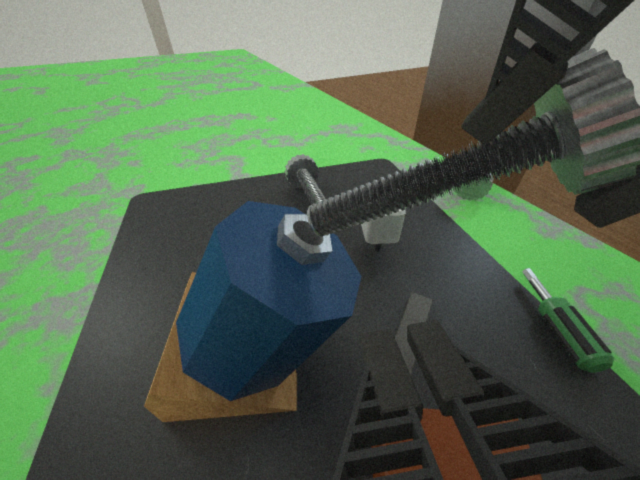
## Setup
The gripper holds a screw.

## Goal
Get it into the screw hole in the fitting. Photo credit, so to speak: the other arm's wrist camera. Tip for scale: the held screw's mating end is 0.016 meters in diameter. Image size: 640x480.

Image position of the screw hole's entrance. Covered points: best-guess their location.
(308, 232)
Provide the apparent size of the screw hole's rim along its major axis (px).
34
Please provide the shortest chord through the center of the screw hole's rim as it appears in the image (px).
19
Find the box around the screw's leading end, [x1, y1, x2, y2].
[307, 206, 324, 235]
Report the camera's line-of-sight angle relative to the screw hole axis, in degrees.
56.5
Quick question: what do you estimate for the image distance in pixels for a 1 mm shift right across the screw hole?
2.1
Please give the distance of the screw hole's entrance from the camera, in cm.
13.5 cm
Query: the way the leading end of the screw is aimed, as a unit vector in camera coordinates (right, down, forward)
[-0.83, 0.26, 0.49]
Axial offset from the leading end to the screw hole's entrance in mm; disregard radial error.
7.8 mm
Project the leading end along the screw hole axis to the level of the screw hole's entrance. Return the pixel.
(308, 232)
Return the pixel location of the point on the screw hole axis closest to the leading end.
(316, 221)
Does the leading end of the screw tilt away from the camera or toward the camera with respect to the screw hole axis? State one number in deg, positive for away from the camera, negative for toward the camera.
+3.6
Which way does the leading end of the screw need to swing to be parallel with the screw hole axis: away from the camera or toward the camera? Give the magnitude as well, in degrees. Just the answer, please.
3.6° toward
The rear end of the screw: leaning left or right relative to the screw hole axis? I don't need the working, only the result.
right
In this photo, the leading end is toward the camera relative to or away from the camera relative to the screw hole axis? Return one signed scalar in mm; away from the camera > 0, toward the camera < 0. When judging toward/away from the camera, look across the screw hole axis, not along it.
0.0
